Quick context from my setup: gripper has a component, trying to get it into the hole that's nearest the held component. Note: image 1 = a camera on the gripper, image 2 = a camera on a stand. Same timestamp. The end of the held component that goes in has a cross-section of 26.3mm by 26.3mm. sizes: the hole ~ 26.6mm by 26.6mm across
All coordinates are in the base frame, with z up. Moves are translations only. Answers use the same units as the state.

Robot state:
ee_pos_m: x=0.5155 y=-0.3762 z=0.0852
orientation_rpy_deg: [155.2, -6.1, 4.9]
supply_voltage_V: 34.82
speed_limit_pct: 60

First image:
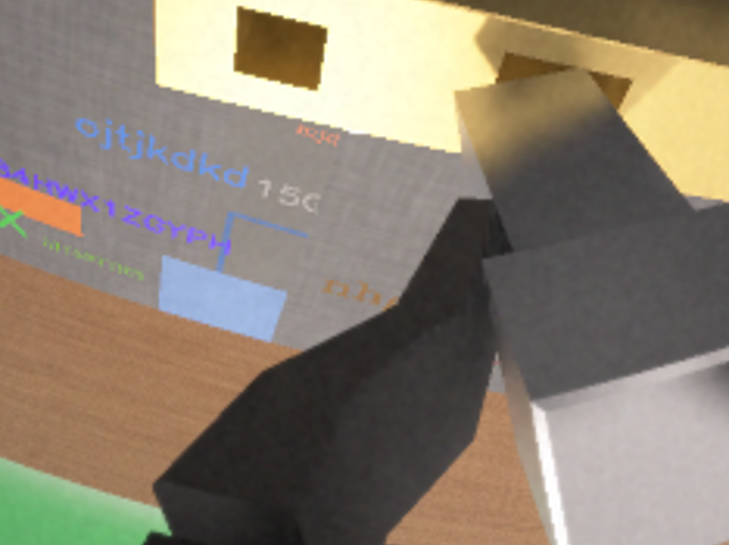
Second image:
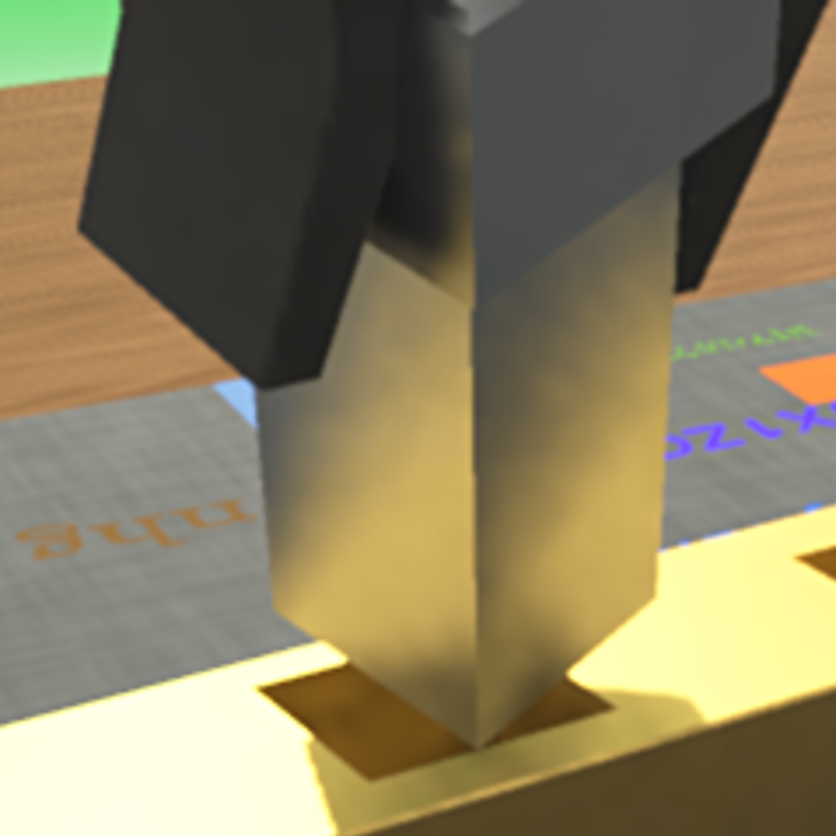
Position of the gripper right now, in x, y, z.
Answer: x=0.5155 y=-0.3762 z=0.0852
